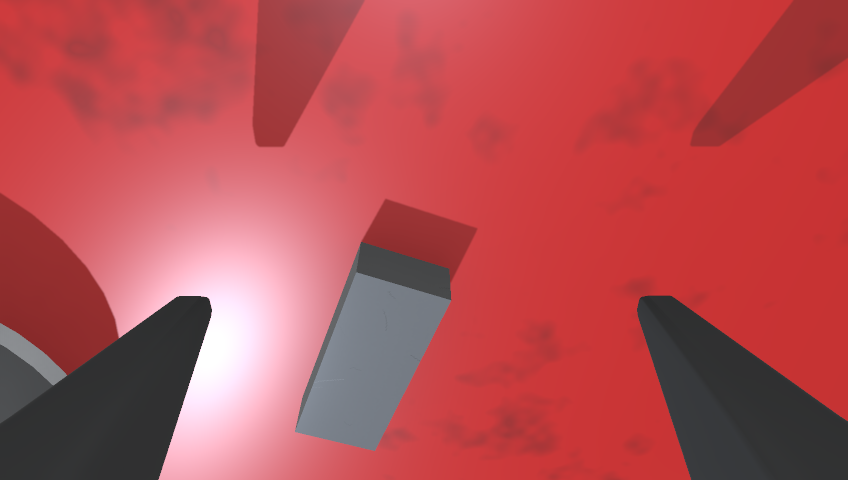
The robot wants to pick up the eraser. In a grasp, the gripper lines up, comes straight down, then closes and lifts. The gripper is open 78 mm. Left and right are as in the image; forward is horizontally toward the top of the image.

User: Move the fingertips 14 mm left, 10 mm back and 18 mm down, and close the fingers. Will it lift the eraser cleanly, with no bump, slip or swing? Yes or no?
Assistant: Yes
